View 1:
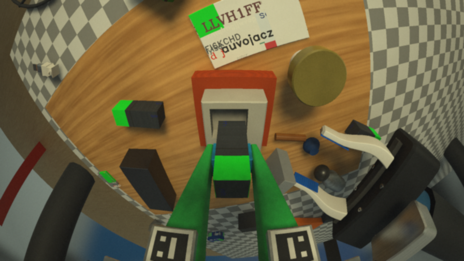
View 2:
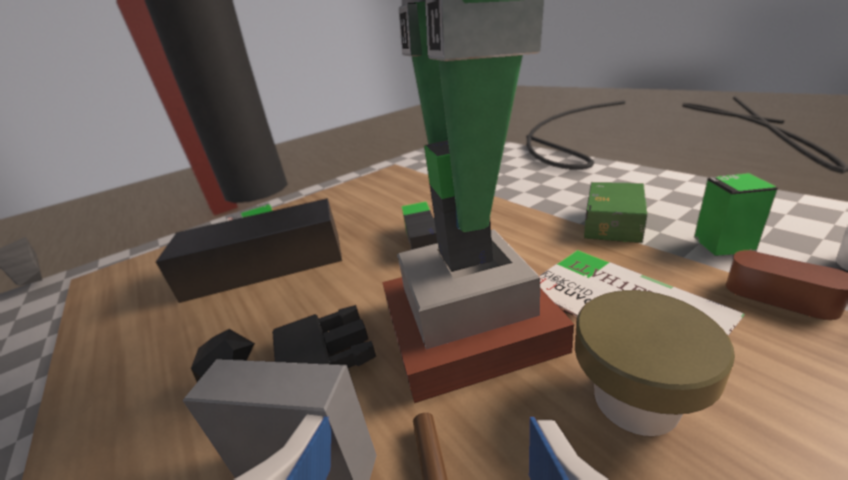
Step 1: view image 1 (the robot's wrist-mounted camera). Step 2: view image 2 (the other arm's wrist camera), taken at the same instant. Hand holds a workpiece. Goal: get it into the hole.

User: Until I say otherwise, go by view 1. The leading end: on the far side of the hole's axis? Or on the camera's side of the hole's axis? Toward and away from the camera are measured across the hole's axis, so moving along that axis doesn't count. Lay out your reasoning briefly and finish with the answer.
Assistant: View 1: leading end at (232, 130), hole at (229, 124)
View 2: leading end at (464, 256), hole at (472, 255)
Let g be the gap along the axis, d the offset away from view 1's camera, and s the offset to the right in view 1
s ≈ 2.2 mm
In view 1 it looks 4.6 mm out along the axis: 0.59 g + 0.8 d - 0.01 s = 4.6
In view 2 it looks -0.1 mm out along the axis: 0.84 g - 0.16 d - 0.51 s = -0.1
Solving: g = 2.0 mm, d = 4.3 mm
Answer: Far side

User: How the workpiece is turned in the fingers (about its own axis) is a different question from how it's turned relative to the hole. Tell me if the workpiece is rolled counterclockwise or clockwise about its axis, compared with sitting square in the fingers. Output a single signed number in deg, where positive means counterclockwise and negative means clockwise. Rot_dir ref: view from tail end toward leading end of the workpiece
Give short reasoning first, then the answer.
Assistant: Across its leading end, its midline runs from (219, 130) to (244, 130)
Square in the fingers, that would run from (219, 130) to (244, 130)
So it's rolled about 0°
Answer: 0
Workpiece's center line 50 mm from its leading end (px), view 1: (231, 189)
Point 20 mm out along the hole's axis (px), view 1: (228, 143)
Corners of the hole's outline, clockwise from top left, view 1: (209, 108), (248, 108), (246, 138), (212, 138)
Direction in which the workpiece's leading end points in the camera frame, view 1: [0.00, -0.62, 0.78]
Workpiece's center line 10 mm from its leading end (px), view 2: (462, 237)
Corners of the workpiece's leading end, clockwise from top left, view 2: (439, 251), (476, 242), (491, 261), (451, 272)
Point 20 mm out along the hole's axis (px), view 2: (469, 216)
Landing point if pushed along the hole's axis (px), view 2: (465, 260)
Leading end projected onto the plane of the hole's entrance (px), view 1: (232, 129)
